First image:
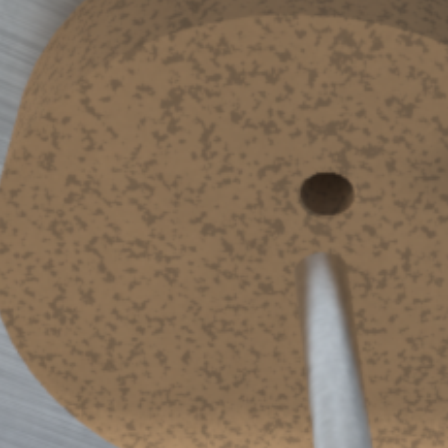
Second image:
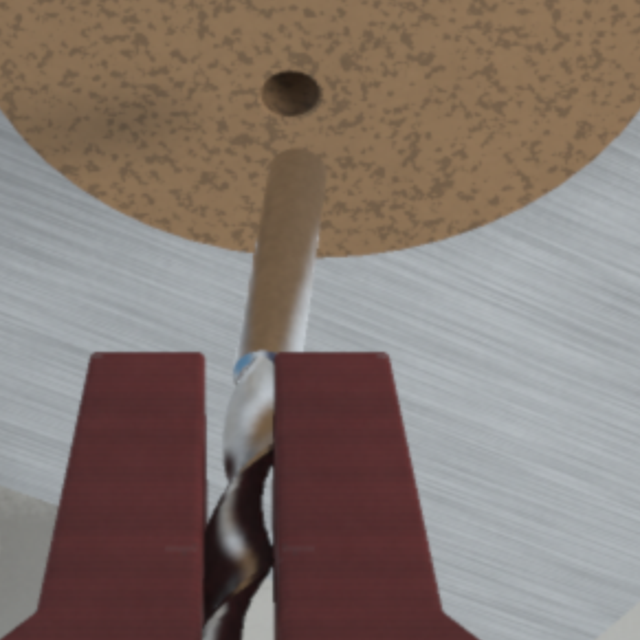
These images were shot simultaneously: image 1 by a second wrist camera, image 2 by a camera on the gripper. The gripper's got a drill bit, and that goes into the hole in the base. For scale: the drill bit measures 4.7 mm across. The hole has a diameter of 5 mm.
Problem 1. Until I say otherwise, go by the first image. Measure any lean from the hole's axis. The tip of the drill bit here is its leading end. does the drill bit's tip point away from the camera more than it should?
no

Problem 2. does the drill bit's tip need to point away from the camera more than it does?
yes

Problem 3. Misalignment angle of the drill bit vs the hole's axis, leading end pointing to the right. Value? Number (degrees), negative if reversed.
-6.8

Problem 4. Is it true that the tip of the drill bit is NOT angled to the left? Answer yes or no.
no

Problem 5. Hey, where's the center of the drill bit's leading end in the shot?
(320,267)

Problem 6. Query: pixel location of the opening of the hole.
(327,195)

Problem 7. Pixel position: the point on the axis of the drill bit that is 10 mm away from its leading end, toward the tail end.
(331,353)

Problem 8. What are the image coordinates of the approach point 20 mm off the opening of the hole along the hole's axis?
(323,341)

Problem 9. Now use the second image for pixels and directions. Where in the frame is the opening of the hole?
(290,95)

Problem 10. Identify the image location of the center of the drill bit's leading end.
(298,169)

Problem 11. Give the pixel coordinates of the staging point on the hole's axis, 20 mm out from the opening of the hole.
(295,261)

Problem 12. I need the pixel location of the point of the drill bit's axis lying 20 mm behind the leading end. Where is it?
(274,325)

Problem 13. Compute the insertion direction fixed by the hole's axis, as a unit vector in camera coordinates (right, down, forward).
[0.00, -0.66, 0.75]

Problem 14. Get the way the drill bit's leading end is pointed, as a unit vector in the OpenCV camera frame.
[0.11, -0.56, 0.82]

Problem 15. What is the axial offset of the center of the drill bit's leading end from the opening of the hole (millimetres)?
9.8

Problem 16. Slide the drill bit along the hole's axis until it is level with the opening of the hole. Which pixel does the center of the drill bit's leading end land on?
(296,92)

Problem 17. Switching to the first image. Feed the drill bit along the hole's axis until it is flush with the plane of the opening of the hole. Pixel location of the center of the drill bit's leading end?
(322,199)
